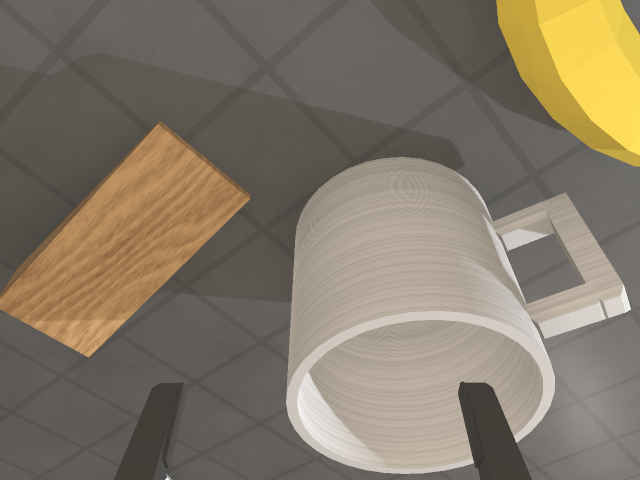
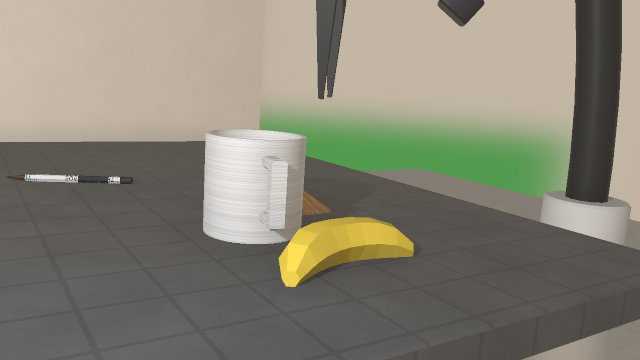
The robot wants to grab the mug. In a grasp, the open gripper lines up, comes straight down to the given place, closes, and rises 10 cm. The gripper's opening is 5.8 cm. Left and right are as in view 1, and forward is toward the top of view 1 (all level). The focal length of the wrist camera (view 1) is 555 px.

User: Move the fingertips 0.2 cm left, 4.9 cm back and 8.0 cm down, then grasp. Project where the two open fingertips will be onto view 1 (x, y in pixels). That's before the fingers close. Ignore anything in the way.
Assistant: (239, 293) and (391, 292)

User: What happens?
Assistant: It's held firmly, and lifts cleanly.
